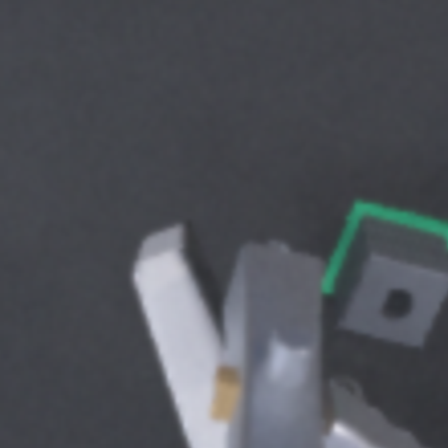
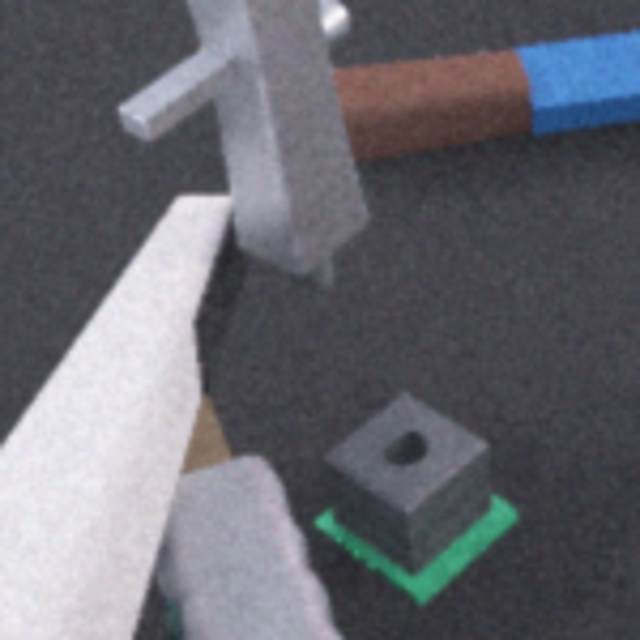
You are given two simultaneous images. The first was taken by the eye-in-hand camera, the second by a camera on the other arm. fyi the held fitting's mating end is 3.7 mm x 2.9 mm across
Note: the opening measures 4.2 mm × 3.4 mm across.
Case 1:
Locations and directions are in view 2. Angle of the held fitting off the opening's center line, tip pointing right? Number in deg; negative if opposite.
+2
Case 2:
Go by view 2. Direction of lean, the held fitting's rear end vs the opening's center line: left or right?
Left
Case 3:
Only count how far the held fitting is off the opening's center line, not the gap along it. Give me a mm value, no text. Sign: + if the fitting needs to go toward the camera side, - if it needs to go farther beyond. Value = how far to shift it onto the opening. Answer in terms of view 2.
16.3
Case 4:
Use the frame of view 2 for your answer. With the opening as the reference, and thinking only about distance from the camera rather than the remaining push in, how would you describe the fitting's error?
Further from the camera than the target
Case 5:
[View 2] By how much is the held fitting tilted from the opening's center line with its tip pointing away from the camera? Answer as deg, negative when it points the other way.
0
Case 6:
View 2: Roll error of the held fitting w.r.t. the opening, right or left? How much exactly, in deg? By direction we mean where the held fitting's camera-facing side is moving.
Can't tell exactly from this view: somewhere between 12 degrees left and 21 degrees right. I'd look again from closer, or from another side.
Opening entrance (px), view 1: [395, 304]
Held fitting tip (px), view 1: [273, 255]
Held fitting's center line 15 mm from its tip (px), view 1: [273, 344]
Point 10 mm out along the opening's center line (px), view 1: [404, 359]
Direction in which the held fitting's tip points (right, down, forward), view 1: [-0.01, -0.70, 0.72]
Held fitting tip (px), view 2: [314, 280]
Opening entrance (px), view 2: [405, 448]
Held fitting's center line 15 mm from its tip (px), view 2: [286, 149]
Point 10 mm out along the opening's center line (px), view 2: [395, 364]
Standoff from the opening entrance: 6.1 mm
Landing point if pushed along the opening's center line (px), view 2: [321, 329]
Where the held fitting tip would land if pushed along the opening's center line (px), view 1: [271, 223]
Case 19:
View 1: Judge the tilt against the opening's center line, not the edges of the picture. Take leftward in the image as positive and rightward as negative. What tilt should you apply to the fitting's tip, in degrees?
2°
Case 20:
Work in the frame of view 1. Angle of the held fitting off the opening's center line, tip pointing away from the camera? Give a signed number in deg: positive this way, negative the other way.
-1
